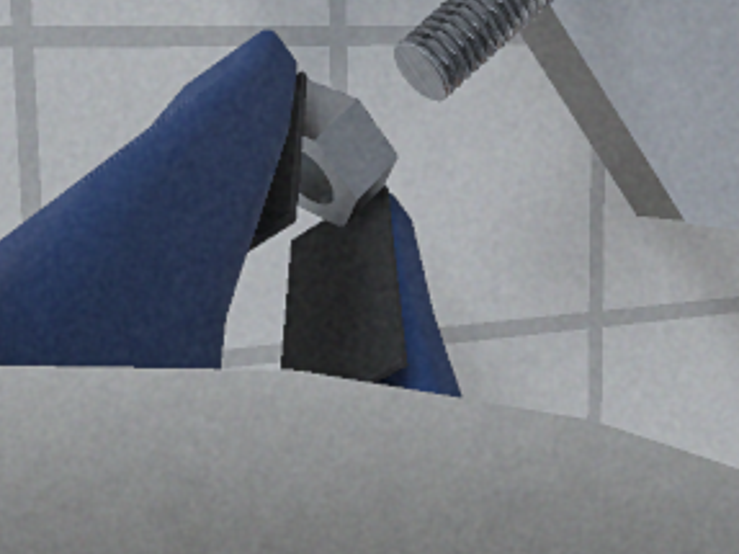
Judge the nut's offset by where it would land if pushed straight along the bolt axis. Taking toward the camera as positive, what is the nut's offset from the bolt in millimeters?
-1.5 mm
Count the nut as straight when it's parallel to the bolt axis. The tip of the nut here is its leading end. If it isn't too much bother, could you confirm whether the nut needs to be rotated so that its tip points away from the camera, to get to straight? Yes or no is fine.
No
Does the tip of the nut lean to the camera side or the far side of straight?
It leans to the far side, by 7.9°.
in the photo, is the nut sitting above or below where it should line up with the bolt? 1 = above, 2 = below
1
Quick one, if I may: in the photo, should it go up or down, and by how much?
Down, 0.6 mm
